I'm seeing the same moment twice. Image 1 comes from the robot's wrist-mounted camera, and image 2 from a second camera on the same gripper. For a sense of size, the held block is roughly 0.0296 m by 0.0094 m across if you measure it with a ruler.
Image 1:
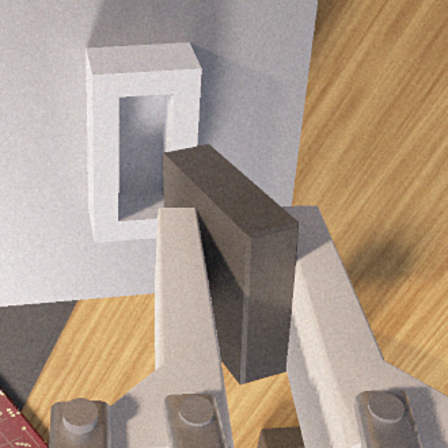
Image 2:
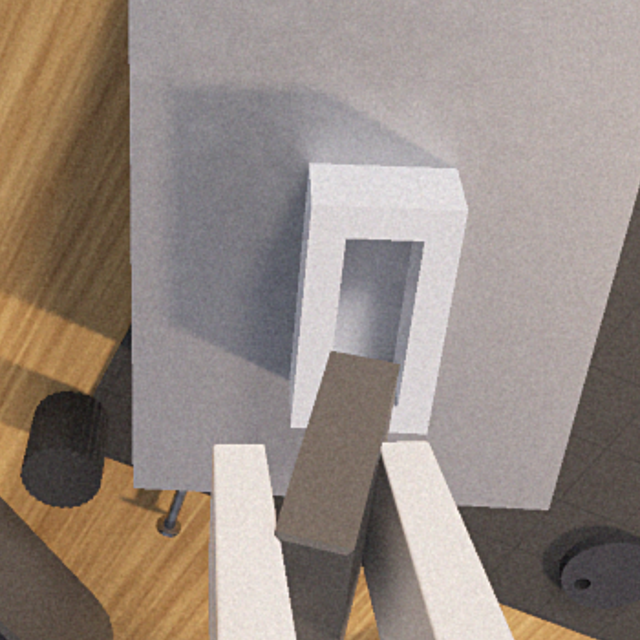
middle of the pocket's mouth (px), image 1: [145, 160]
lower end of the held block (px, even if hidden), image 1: [184, 215]
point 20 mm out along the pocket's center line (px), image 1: [161, 214]
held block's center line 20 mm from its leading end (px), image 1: [232, 267]
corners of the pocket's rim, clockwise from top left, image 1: [118, 97], [174, 93], [169, 217], [118, 221]
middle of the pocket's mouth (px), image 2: [373, 326]
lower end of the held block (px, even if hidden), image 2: [355, 429]
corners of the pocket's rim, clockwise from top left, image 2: [345, 238], [424, 241], [397, 407], [326, 403]
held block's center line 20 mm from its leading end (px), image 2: [326, 536]
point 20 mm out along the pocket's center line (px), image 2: [382, 407]
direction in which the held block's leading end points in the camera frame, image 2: [0.31, -0.67, 0.68]
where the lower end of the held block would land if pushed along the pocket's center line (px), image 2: [346, 333]
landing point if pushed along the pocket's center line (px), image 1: [163, 152]
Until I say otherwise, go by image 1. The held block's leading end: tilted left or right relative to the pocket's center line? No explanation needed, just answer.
left
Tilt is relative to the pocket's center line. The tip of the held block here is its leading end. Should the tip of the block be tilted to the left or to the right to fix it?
The tip should be tilted to the right.
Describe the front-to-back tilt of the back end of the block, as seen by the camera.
Leaning toward the camera
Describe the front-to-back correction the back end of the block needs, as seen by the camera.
Leaning away from the camera
